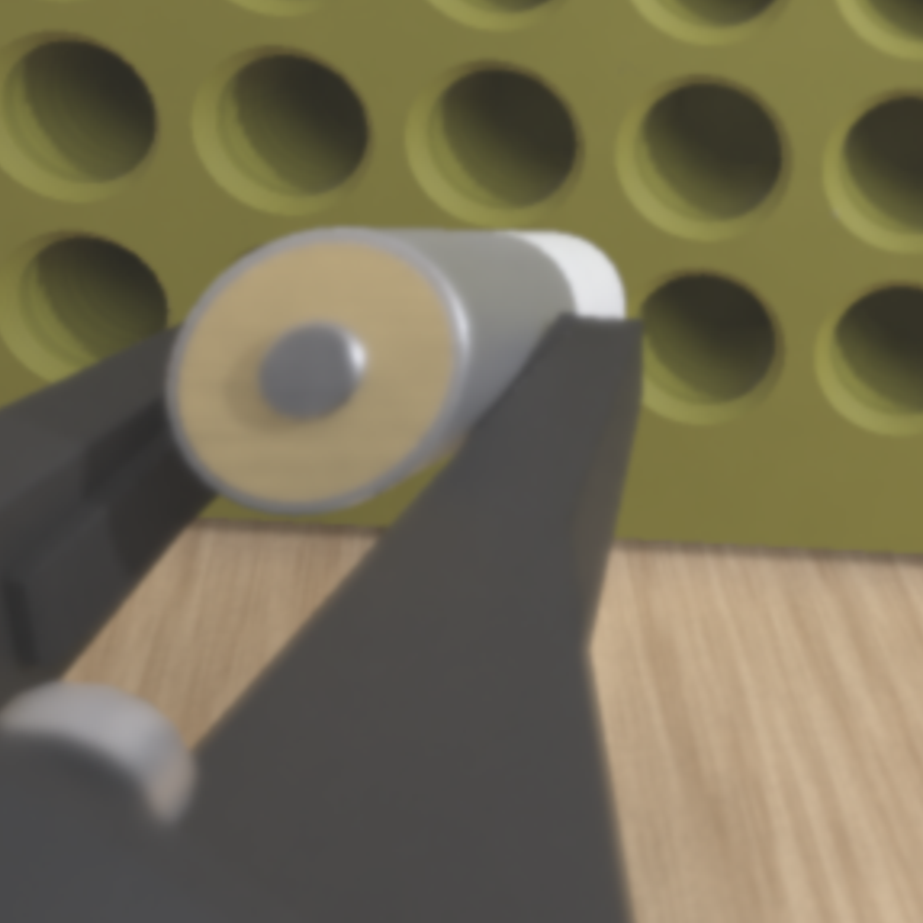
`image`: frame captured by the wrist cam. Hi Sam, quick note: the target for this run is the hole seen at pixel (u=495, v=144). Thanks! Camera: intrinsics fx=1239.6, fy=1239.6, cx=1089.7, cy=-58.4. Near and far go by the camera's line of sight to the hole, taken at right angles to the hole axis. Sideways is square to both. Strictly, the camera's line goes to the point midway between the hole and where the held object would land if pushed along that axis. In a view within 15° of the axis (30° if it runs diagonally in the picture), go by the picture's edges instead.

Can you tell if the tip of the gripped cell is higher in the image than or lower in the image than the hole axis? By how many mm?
14.7 mm lower
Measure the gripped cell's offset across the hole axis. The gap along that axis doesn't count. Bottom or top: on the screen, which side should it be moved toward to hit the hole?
top
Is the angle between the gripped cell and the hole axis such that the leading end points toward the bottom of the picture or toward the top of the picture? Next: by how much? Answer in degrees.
10° down
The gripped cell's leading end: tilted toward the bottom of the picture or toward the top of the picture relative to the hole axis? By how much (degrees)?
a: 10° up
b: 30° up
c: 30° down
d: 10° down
d
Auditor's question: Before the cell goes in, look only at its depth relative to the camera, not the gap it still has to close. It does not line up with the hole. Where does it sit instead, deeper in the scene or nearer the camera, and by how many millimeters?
Nearer the camera, 2.1 mm
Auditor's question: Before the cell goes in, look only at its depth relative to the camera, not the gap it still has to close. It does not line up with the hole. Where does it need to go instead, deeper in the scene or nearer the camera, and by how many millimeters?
Deeper in the scene, 2.1 mm
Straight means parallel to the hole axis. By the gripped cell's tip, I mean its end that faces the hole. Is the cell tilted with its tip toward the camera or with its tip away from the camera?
It's tilted 24° with its tip away from the camera.
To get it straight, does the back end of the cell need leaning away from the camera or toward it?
Away from the camera
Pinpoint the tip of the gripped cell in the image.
(541, 314)
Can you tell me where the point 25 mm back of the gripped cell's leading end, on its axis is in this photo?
(459, 334)
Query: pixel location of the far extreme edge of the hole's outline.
(445, 194)
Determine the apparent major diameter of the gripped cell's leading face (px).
175
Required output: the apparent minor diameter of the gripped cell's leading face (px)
156
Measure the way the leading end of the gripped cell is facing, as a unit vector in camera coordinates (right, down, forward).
[-0.19, 0.23, 0.95]
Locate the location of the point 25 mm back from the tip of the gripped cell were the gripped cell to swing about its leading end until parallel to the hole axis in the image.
(398, 483)
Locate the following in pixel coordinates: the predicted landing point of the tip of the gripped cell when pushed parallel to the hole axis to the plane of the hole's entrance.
(614, 226)
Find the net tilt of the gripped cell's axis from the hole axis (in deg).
26
